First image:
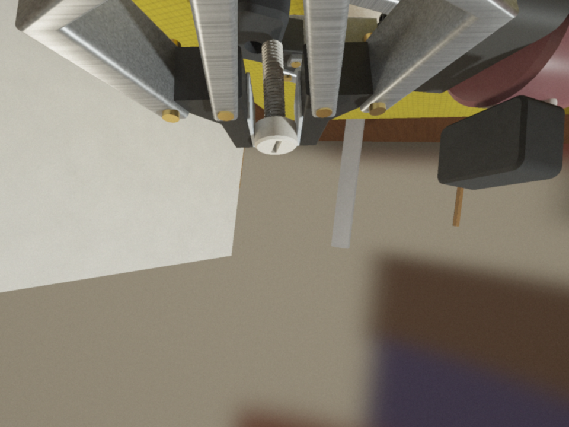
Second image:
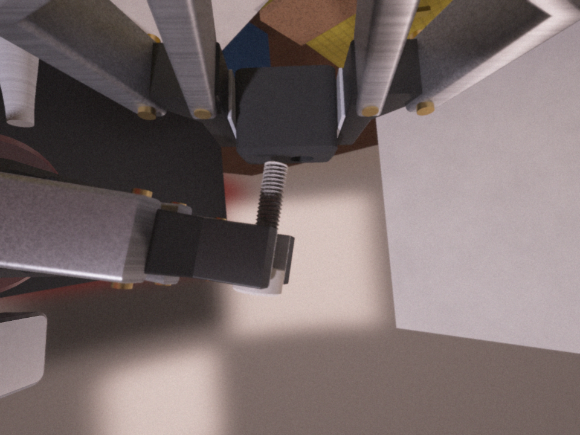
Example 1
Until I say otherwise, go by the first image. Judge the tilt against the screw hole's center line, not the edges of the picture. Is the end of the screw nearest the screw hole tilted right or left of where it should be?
left
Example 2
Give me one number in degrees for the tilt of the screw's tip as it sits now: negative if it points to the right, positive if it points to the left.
+7°
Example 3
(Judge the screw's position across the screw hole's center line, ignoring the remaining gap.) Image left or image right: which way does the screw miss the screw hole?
Image right
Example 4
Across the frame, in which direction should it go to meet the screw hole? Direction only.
left
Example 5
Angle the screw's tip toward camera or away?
toward
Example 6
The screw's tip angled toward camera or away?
away
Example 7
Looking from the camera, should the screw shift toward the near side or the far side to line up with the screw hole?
Far side
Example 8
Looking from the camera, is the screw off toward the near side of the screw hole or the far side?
Near side
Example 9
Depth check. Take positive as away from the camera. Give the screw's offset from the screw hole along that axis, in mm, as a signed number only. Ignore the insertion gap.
-7.6
